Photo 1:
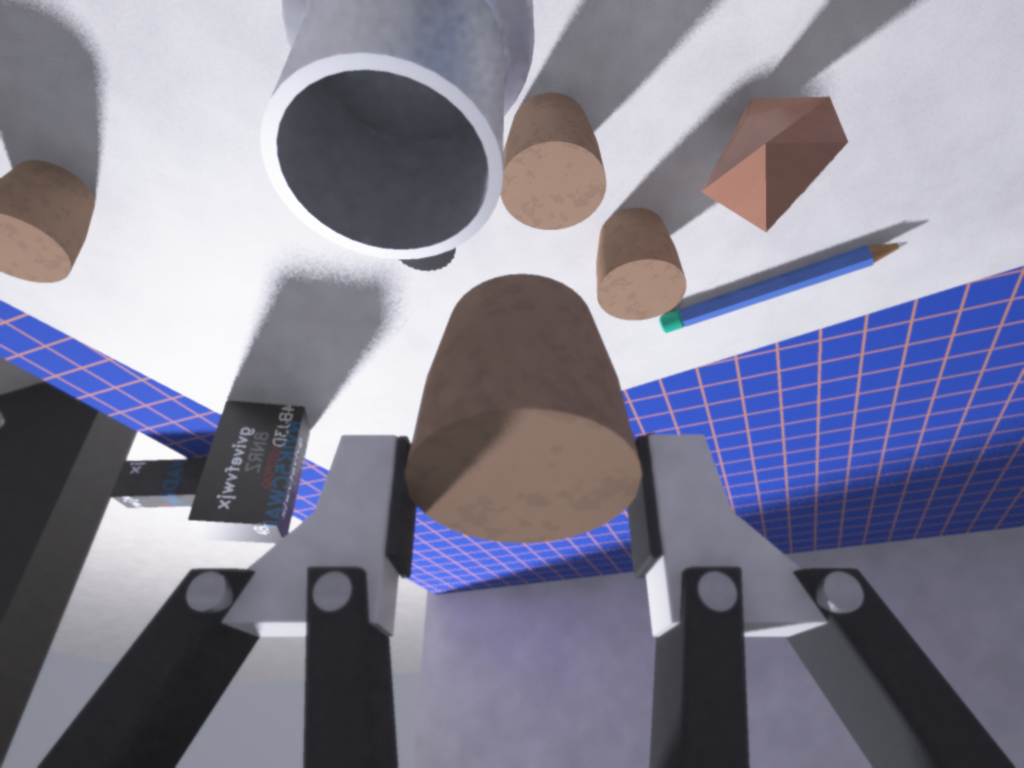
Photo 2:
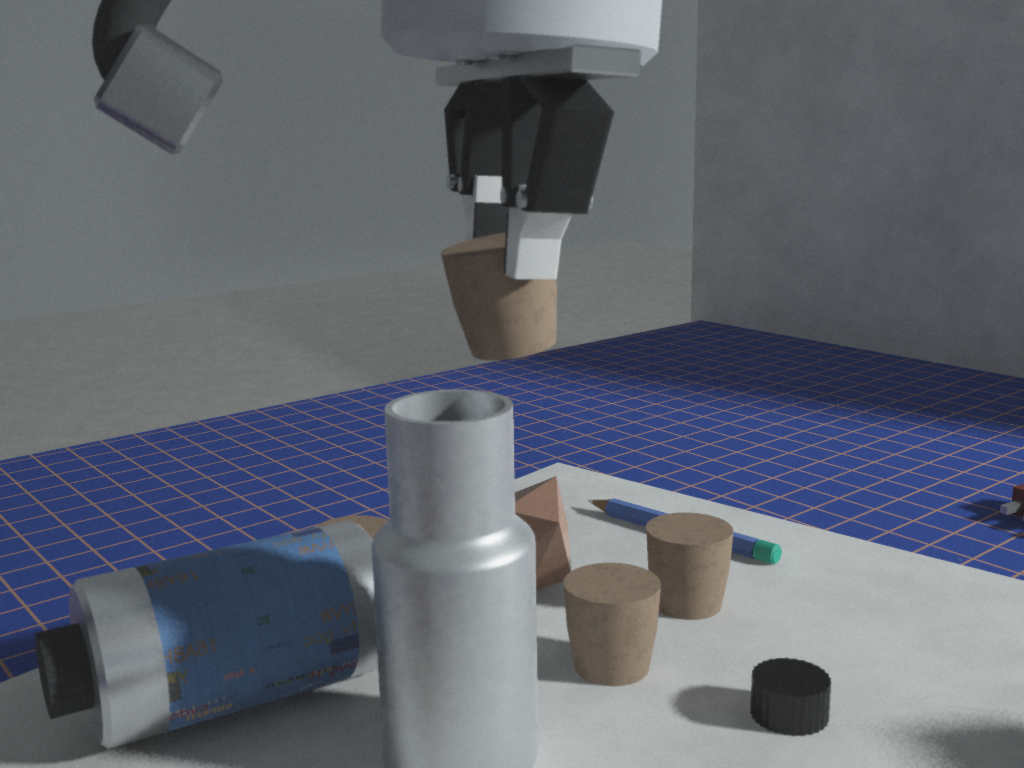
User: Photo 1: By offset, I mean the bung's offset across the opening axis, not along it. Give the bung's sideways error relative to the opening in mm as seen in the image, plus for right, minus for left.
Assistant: +24 mm

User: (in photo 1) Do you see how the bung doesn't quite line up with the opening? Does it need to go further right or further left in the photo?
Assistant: It needs to go further left.

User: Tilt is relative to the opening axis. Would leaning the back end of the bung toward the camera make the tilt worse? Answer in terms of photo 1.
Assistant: Yes

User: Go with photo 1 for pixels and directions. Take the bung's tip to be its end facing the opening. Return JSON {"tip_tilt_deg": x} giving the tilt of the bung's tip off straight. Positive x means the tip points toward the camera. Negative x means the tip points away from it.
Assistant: {"tip_tilt_deg": -9}

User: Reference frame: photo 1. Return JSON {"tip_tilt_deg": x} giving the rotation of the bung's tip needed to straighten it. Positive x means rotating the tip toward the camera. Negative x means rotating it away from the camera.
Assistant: {"tip_tilt_deg": 9}

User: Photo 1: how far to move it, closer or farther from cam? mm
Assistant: closer, 23 mm

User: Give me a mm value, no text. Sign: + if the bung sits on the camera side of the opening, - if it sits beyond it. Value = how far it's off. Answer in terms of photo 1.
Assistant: -23
